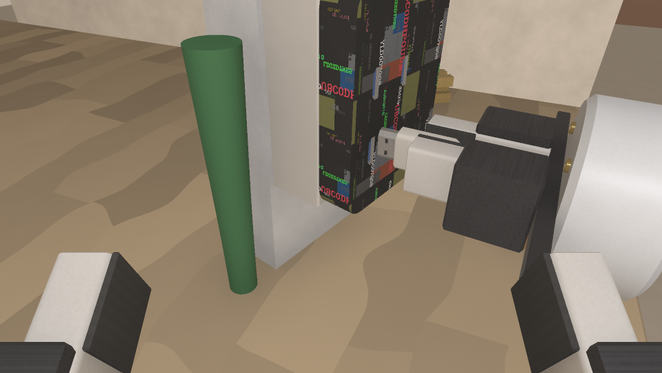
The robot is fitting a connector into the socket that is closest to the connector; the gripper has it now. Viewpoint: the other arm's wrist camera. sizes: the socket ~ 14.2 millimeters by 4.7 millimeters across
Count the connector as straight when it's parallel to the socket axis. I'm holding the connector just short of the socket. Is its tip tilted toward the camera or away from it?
Toward the camera.
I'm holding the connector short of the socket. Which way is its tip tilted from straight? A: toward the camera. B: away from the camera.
A
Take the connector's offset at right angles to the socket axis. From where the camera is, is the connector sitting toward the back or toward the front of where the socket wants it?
front
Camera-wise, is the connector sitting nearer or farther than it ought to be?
nearer
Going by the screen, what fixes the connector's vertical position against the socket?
Bring it lower
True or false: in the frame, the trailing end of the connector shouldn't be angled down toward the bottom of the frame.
False
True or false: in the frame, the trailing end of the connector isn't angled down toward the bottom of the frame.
True
